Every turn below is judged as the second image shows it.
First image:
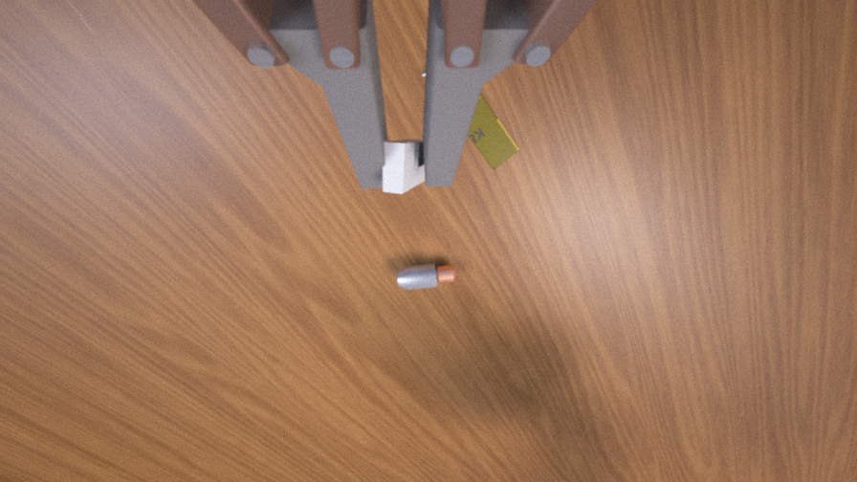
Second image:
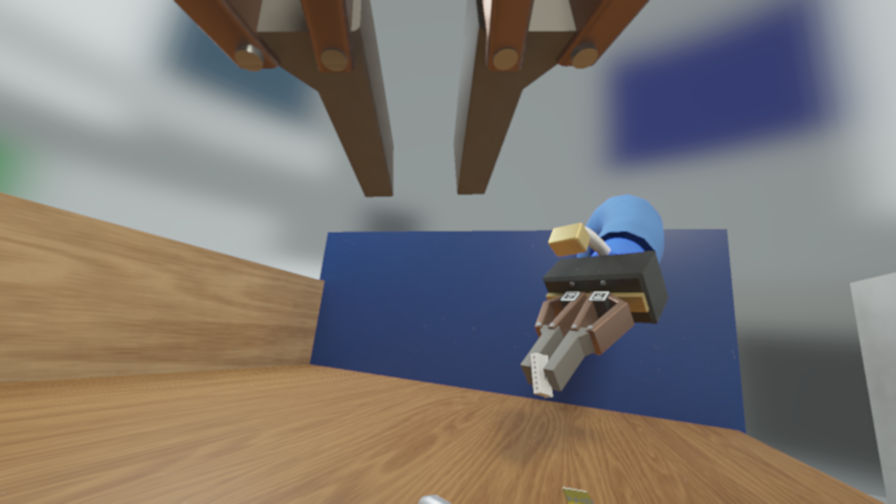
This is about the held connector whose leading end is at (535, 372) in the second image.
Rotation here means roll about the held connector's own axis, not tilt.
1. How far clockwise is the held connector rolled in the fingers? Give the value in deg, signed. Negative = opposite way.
-17.5
